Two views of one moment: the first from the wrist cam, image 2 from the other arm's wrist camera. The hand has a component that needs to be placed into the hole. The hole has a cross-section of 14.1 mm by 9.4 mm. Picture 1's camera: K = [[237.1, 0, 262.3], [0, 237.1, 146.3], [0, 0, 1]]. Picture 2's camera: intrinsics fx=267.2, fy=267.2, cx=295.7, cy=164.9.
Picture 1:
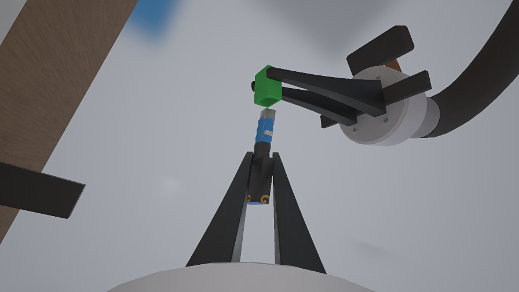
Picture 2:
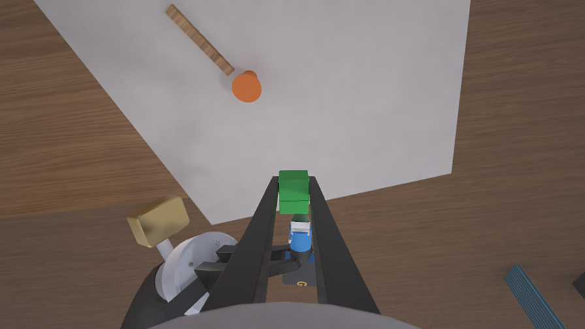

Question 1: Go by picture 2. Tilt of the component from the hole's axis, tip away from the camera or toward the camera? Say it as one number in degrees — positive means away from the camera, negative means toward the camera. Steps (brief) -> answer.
Tip at (300, 217)
50 mm back along its center line: (300, 266)
If it were straight, that would be at (299, 274)
The difference has a component of 7.4 px away from the camera
At about 1.09 px/mm, that's 7.4 / 1.09 = 6.8 mm
Its tail end leans asin(6.8 / 50) = 8° that way, so its tip points toward the camera
Final answer: -8
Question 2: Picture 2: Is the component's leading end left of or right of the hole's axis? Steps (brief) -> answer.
Tip at (300, 217), hole at (293, 208)
Gap along the axis ≈ 5.3 mm
Pushed straight in, it lands at (300, 210)
Its miss has a component of 7.1 px right
Scale that way ≈ 1.59 px/mm
Offset = 7.1 / 1.59 = 4.5 mm
Final answer: right
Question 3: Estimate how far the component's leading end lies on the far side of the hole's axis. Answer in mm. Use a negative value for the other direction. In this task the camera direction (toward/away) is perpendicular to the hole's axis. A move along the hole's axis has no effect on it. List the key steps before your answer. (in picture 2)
Picture 2: tip at (300, 217), hole at (293, 208)
Picture 1: tip at (267, 111), hole at (267, 101)
Let g be the gap along the axis, d the offset away from picture 2's camera, and s the offset to the right in picture 2
s ≈ 4.5 mm
In picture 2 it looks 6.0 mm out along the axis: 0.82 g - 0.58 d + 0.01 s = 6.0
In picture 1 it looks 0.1 mm across the axis (right is positive): -0.85 d - 0.53 s = 0.1
Solving: g = 5.2 mm, d = -2.9 mm
Final answer: -2.9
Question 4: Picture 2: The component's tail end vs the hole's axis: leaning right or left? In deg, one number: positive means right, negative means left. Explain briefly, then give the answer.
Tip at (300, 217)
50 mm back along its center line: (300, 266)
If it were straight, that would be at (299, 274)
The difference has a component of 0.3 px right
At about 1.38 px/mm, that's 0.3 / 1.38 = 0.2 mm
Its tail end leans asin(0.2 / 50) = 0° that way
Final answer: 0
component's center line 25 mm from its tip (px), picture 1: (262, 142)
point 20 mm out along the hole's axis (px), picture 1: (267, 127)
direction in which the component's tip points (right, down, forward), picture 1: [0.14, -0.94, 0.32]
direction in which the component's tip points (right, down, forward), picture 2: [0.00, -0.83, -0.56]
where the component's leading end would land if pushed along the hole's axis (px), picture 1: (267, 105)
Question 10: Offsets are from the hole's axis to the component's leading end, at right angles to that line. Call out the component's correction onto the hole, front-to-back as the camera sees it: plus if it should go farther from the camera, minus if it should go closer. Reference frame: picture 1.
-5.3 mm
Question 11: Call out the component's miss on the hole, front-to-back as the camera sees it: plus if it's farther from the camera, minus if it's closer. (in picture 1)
+5.3 mm
